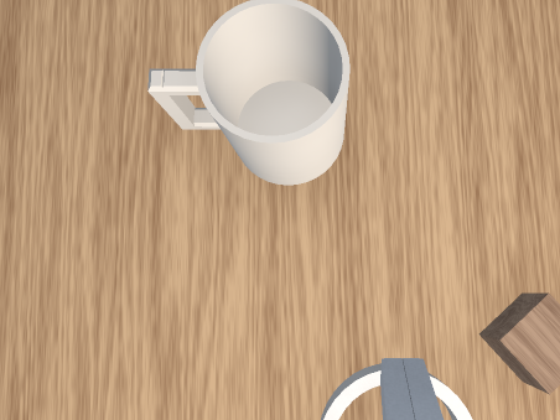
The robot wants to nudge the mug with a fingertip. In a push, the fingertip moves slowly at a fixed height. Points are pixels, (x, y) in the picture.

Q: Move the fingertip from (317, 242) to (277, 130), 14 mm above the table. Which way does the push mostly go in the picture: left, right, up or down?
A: up

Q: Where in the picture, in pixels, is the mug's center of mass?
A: (272, 108)

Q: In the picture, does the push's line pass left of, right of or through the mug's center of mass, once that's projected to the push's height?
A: Through it

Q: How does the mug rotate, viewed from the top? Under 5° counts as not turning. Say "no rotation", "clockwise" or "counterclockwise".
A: no rotation
